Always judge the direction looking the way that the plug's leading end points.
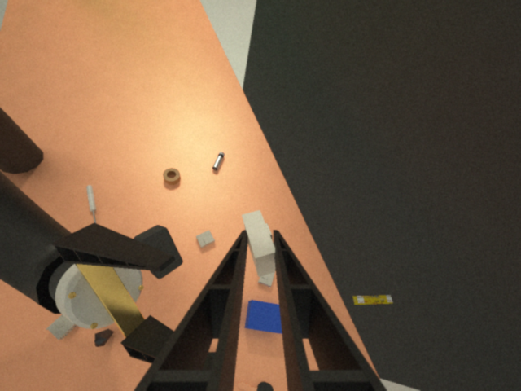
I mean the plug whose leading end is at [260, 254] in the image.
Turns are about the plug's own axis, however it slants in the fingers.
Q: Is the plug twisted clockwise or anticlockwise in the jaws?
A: Anticlockwise
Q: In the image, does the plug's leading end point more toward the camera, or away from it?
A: Away
